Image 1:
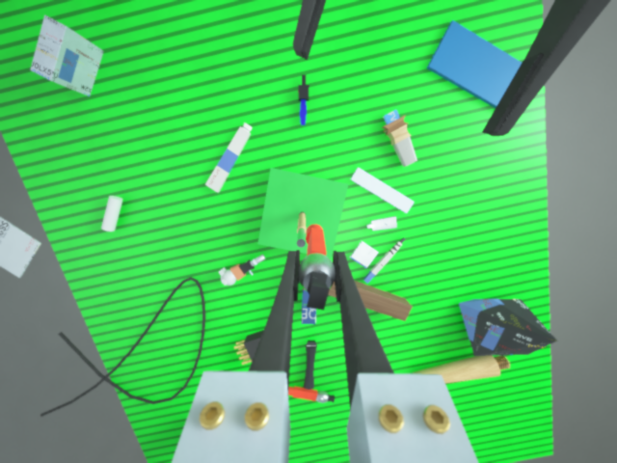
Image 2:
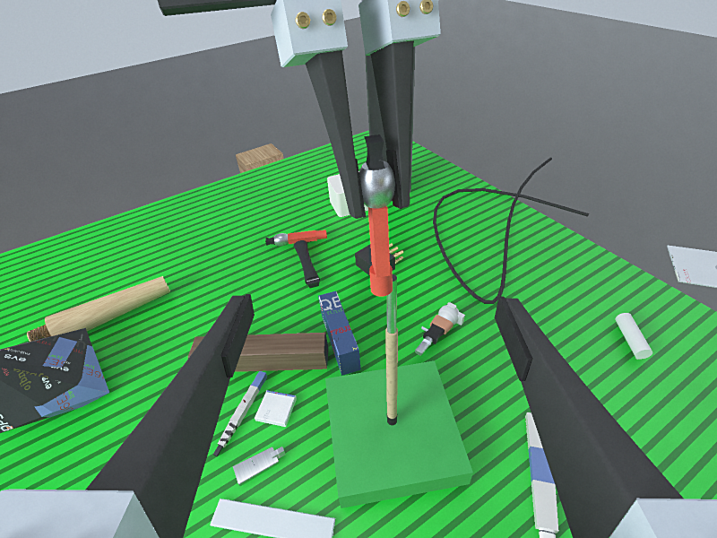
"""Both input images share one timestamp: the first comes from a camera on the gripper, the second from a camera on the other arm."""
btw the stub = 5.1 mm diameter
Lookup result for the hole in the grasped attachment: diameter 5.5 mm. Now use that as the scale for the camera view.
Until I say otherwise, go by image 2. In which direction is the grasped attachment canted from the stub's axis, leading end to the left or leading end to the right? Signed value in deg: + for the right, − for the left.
1
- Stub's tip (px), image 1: (301, 243)
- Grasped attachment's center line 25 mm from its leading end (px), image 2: (379, 242)
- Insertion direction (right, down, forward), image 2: [0.06, 0.73, 0.68]
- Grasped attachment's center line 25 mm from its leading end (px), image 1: (315, 248)
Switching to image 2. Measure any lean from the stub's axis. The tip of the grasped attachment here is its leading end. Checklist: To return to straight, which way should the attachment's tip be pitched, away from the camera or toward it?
The tip should be pitched 7° away from the camera.
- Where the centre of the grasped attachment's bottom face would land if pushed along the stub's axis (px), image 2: (381, 292)
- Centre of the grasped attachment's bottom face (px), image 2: (381, 290)
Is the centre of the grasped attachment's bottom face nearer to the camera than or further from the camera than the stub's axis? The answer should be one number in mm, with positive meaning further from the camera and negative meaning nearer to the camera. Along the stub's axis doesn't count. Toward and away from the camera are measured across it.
-9.3
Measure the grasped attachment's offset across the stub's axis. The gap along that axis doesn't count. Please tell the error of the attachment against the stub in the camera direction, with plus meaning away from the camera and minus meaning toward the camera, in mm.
-9.3 mm
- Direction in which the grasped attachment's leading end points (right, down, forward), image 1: [0.01, -0.33, 0.94]
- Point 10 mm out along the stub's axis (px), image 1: (300, 247)
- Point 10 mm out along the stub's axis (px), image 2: (391, 261)
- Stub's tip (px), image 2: (391, 277)
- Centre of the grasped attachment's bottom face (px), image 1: (314, 232)
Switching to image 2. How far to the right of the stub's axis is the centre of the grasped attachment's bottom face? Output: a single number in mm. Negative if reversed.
-4.6
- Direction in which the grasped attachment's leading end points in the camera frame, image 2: [0.07, 0.81, 0.59]
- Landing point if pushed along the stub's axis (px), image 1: (314, 231)
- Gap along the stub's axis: 1.4 mm
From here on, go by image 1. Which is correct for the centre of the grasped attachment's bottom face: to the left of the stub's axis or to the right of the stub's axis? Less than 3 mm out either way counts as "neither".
Right
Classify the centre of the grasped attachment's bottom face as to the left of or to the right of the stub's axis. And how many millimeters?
7.8 mm right
